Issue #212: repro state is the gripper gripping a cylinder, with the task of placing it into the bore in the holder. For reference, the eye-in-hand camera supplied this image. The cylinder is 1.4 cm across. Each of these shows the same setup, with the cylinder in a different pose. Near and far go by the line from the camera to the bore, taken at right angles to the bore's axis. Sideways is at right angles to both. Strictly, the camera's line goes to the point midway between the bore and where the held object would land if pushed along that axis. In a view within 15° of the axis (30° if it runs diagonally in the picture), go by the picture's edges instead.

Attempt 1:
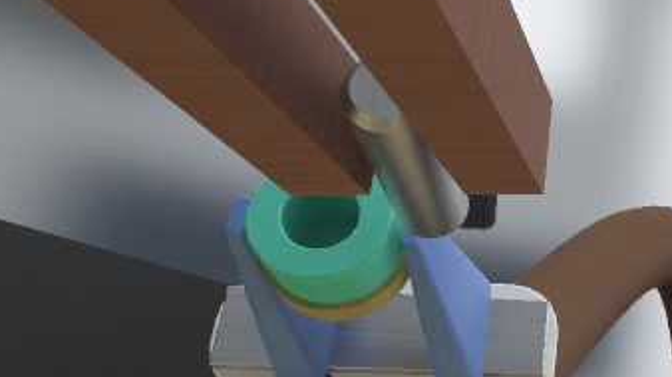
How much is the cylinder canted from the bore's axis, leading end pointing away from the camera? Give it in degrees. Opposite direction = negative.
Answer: +1
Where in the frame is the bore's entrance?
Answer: (320, 215)

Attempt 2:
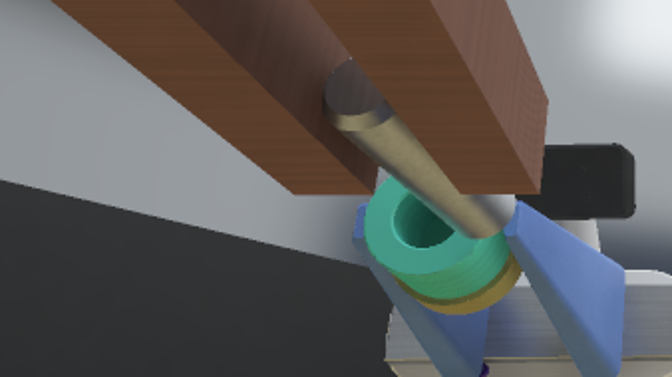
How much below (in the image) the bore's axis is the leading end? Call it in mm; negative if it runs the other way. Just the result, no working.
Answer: +1.3
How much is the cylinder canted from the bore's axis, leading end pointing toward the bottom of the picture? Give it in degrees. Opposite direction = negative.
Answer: 0
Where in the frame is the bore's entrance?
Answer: (426, 215)

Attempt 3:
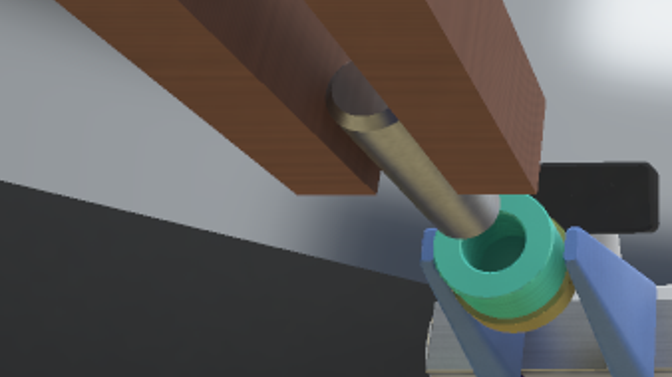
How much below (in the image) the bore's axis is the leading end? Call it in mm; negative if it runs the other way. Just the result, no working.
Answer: 0.0
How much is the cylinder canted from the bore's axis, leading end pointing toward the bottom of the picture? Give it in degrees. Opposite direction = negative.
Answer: 0
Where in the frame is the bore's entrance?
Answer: (493, 241)

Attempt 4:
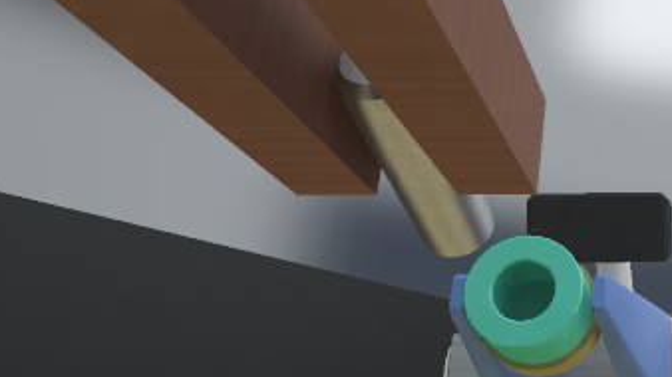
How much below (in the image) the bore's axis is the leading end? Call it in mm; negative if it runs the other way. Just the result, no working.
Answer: -4.4
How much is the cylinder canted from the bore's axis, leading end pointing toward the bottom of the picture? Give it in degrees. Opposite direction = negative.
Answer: +12
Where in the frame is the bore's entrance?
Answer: (522, 290)

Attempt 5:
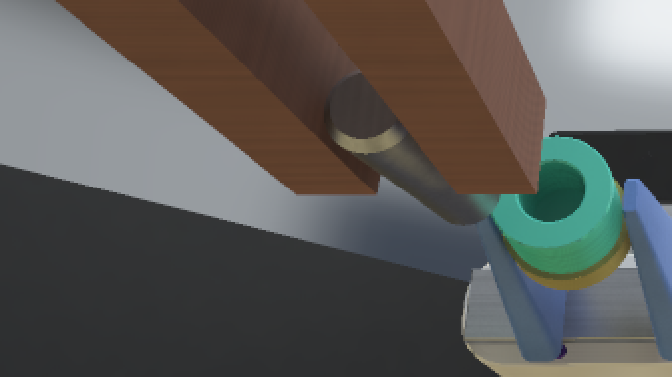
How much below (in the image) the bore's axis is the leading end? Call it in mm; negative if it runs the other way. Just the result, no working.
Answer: +4.1
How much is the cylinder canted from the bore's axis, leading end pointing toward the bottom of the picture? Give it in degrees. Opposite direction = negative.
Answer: -8
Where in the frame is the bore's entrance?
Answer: (550, 190)

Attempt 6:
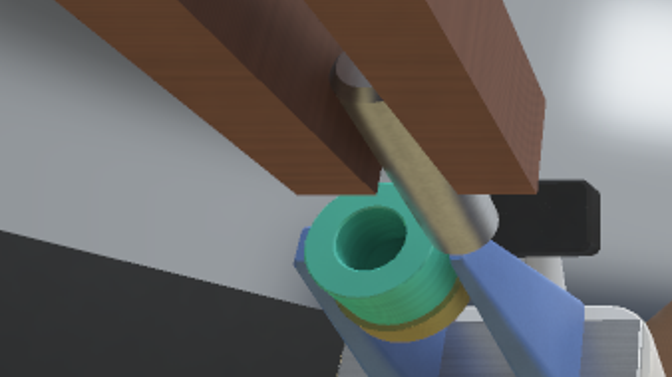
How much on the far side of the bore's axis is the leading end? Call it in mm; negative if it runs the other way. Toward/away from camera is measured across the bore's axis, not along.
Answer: -15.4
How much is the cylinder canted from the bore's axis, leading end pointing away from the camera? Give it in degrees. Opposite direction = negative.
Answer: -5
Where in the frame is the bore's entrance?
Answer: (370, 238)

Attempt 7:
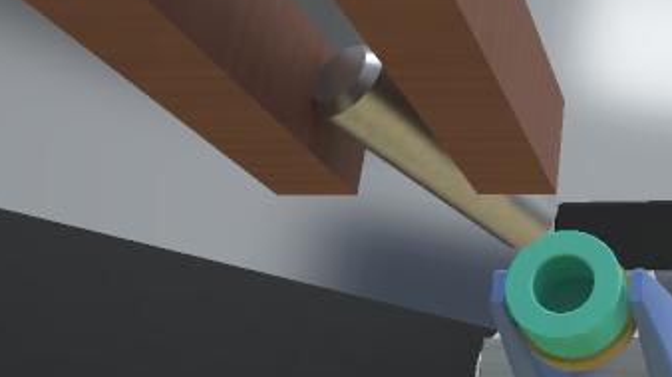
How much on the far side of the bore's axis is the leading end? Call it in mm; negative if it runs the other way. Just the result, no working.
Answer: +1.8
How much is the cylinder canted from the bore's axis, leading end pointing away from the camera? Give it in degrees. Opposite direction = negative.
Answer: -19
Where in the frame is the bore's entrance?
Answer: (562, 283)

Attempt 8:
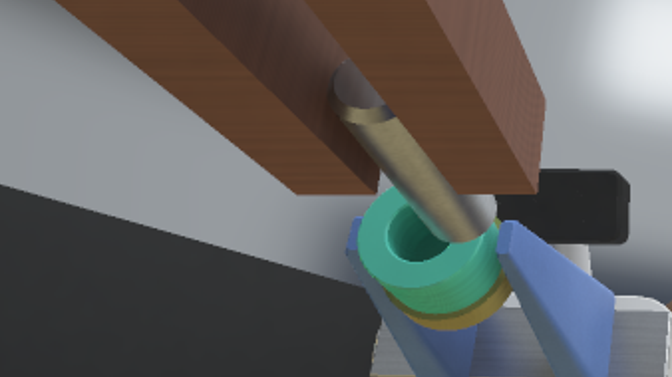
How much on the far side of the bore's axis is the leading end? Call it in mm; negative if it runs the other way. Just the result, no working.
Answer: -8.5
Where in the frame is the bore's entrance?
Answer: (420, 230)
